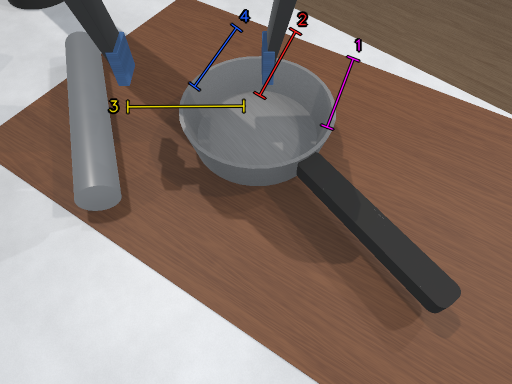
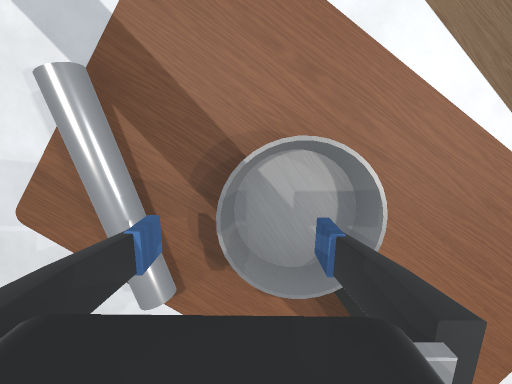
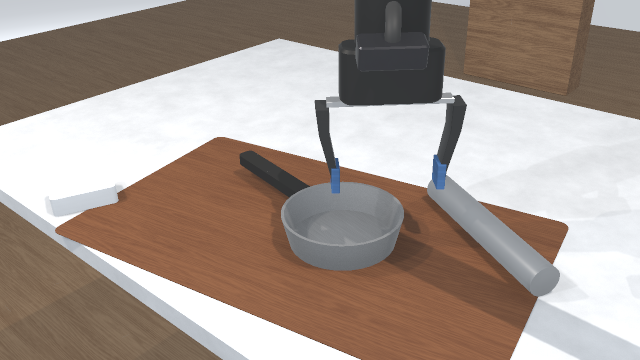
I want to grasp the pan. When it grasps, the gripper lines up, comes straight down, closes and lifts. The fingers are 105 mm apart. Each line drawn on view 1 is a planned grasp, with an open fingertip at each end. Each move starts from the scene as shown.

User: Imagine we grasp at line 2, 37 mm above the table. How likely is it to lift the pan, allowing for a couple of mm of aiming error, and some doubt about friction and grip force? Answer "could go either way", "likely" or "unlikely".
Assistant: unlikely

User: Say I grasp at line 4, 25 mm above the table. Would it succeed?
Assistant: No

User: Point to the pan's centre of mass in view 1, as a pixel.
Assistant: [265, 133]
